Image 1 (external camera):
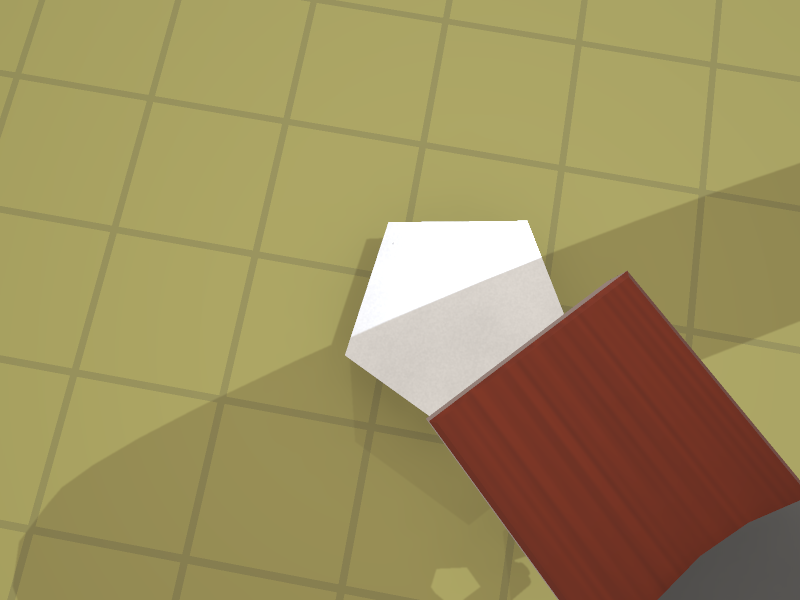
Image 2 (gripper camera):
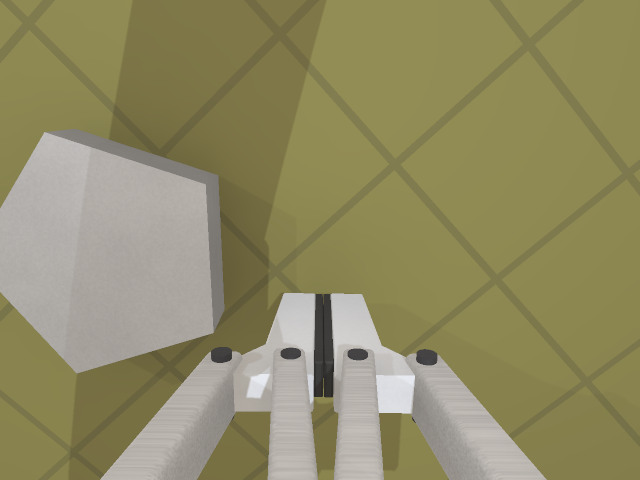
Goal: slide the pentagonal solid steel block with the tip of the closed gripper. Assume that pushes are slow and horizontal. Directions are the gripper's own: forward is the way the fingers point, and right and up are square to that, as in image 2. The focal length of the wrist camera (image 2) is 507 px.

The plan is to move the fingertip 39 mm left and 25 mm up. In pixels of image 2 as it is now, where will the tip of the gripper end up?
[190, 227]

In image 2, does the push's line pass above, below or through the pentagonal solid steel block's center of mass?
Above it

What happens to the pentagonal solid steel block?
It slides, and turns counterclockwise by about 10° (seen from above).

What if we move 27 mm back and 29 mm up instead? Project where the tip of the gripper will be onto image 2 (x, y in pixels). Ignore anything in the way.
[325, 239]

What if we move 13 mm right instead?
[366, 308]

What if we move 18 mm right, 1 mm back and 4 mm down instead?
[380, 321]
